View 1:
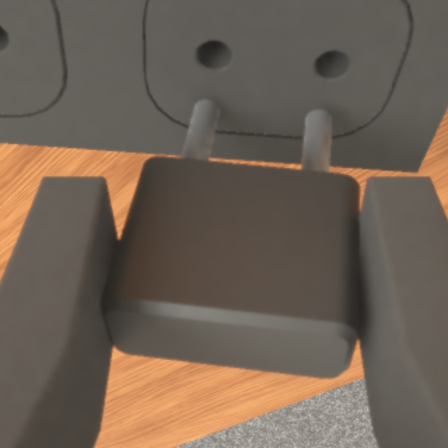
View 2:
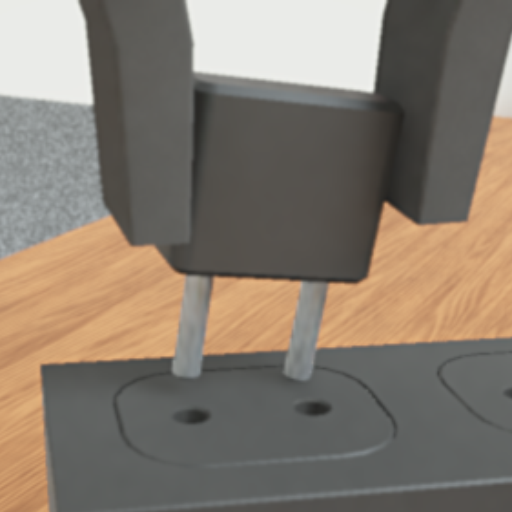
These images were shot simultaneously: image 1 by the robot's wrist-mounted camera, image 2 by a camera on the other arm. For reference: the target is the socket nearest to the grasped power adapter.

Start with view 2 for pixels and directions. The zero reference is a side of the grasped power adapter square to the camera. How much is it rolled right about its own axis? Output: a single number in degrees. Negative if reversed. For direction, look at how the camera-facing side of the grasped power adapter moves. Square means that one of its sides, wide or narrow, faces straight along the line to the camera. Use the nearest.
22
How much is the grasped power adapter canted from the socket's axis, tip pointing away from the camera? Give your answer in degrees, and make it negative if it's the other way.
-1
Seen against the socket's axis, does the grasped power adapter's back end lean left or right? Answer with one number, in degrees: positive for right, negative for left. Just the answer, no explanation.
7
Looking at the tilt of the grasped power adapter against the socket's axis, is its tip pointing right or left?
Left
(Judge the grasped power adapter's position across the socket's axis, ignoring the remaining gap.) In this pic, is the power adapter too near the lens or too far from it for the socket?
Too far
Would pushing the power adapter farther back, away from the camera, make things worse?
Yes
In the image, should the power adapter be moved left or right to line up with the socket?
Right
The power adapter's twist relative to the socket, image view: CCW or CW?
CCW
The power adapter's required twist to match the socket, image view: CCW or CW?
CW
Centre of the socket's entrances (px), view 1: (273, 61)
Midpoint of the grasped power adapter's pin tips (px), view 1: (263, 112)
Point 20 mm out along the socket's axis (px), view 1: (277, 151)
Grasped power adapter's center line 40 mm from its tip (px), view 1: (230, 315)
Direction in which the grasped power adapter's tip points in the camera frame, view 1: [0.13, -0.76, 0.63]
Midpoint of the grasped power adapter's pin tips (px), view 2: (241, 376)
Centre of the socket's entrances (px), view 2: (251, 410)
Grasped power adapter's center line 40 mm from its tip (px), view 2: (286, 119)
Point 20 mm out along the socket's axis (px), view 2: (257, 284)
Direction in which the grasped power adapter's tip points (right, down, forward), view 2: [-0.14, 0.89, 0.44]
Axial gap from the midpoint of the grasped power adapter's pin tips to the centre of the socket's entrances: 1.6 mm
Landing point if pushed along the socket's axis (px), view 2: (241, 385)
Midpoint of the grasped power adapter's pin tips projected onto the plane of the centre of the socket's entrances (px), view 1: (262, 106)
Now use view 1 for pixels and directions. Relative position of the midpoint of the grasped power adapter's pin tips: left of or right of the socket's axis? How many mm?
Left, 2.1 mm
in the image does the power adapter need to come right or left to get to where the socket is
right
